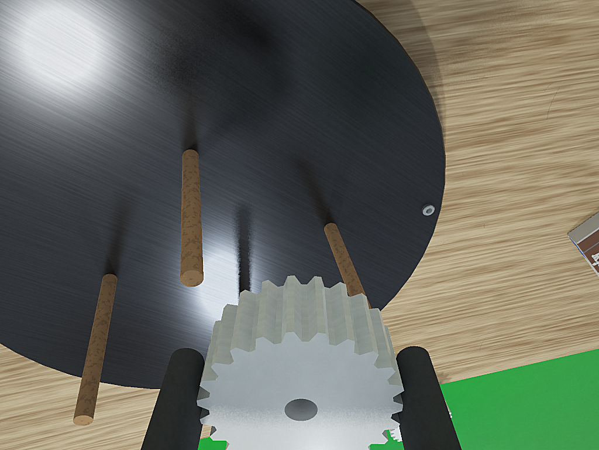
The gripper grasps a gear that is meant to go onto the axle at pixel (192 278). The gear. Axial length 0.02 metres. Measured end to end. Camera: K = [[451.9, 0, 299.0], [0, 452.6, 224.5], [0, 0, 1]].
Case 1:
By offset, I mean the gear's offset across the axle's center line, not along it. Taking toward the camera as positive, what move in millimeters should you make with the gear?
15.5 mm

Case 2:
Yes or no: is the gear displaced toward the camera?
No

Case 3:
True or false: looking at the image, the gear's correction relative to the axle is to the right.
False

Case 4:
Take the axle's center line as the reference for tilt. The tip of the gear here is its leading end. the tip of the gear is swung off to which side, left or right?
right

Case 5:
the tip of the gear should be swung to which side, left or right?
left

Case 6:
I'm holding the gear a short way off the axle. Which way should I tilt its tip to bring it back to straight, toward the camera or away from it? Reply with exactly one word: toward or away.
toward

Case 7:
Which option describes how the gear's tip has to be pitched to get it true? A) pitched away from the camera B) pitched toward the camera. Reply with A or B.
B
